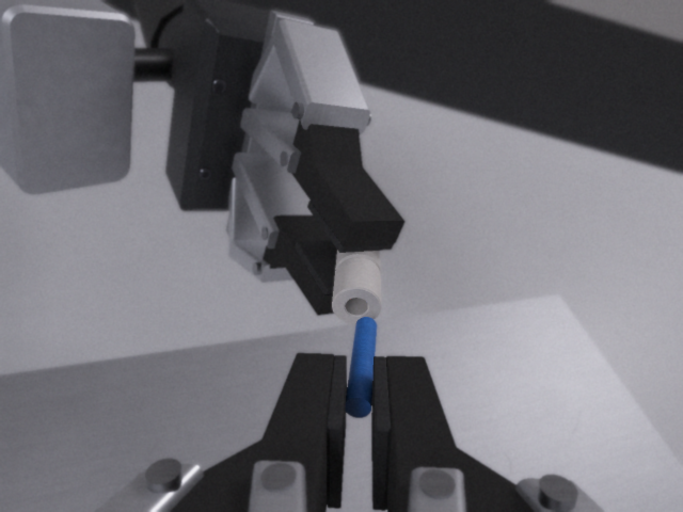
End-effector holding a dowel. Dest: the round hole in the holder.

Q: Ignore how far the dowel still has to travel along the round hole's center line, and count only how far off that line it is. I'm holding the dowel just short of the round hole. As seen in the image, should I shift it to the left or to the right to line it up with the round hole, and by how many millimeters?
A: To the left, 2.5 mm

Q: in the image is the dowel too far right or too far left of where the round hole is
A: too far right

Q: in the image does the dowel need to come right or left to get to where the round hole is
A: left

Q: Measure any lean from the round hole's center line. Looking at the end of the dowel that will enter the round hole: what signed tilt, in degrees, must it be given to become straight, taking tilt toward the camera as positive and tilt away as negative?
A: 8°

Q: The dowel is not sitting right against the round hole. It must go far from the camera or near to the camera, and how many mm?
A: Near to the camera, by 1.7 mm.

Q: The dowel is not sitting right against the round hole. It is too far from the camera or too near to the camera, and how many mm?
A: Too far from the camera, by 1.7 mm.

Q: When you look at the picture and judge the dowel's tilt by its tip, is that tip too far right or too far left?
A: The tip is too far right.

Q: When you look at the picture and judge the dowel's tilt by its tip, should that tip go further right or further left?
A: The tip should go further left.
